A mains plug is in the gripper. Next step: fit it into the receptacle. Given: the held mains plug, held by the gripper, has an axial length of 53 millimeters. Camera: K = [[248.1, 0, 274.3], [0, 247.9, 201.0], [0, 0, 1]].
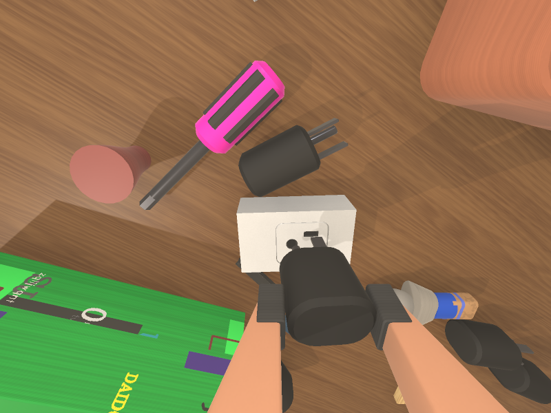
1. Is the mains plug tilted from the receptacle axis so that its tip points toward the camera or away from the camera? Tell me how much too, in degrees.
1° away
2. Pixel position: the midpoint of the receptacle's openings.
[301, 243]
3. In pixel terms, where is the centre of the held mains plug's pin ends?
[306, 248]
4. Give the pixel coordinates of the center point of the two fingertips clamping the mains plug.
[323, 297]
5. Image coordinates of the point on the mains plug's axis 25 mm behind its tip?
[316, 276]
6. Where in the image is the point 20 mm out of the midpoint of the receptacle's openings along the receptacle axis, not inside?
[307, 265]
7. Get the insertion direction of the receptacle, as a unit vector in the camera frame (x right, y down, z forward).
[-0.03, -0.38, 0.92]
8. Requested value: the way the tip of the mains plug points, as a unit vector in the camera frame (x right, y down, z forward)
[-0.07, -0.36, 0.93]
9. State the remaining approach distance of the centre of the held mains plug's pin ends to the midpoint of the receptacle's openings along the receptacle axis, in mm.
6.2 mm
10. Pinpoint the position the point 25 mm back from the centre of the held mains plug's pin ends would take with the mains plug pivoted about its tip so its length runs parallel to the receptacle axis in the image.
[314, 277]
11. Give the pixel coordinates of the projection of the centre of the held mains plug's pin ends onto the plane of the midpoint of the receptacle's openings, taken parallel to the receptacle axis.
[304, 242]
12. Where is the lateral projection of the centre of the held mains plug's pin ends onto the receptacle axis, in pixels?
[303, 249]
